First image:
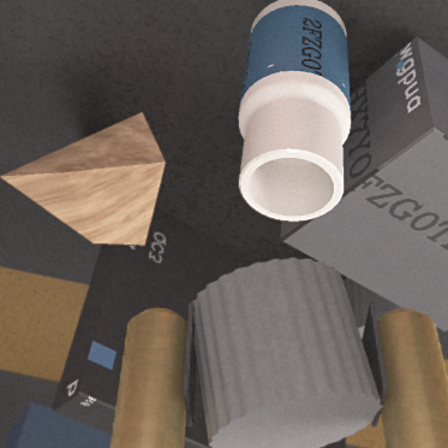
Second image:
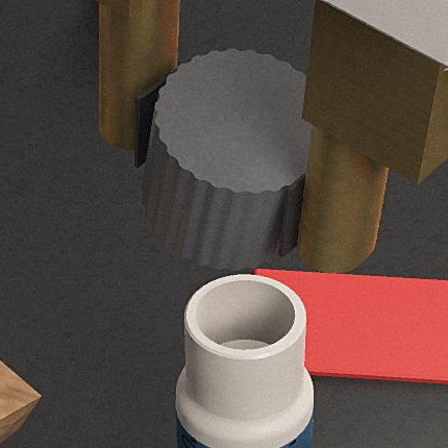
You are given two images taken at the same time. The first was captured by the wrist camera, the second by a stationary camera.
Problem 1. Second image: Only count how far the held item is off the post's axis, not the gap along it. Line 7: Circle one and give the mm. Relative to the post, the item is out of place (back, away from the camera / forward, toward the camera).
Back, away from the camera, 0.9 mm
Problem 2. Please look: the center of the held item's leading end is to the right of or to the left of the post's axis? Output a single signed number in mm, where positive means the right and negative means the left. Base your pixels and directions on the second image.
-3.6
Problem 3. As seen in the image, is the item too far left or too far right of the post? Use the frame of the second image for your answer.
Too far left
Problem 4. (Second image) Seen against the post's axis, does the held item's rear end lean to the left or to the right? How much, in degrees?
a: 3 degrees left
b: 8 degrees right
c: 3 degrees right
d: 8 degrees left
b
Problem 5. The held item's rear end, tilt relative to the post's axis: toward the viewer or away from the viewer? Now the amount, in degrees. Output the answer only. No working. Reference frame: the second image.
15 degrees toward
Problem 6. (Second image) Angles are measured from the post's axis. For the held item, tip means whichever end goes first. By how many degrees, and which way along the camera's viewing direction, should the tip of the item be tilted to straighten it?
15° toward the camera
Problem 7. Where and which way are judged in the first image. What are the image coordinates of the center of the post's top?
(290, 188)
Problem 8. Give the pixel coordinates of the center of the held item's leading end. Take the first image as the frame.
(267, 300)
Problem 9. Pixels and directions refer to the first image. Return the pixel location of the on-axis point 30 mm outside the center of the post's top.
(284, 313)
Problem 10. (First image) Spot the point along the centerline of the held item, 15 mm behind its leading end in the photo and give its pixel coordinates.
(285, 381)
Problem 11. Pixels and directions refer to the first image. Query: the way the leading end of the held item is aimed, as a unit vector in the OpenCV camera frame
[-0.19, -0.73, 0.66]
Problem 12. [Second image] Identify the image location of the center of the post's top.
(245, 314)
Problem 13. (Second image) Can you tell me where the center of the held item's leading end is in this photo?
(224, 199)
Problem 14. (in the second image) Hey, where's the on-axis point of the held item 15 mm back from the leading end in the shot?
(237, 147)
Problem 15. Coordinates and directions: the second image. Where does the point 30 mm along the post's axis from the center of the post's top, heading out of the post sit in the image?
(245, 186)
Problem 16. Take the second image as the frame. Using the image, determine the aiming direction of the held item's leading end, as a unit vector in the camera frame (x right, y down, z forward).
[-0.14, 0.51, 0.85]
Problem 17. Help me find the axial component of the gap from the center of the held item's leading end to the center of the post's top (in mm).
26.5
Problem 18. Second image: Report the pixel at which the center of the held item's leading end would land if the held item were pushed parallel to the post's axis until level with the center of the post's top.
(225, 310)
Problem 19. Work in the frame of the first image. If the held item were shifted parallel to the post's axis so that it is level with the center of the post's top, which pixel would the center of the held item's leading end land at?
(275, 192)
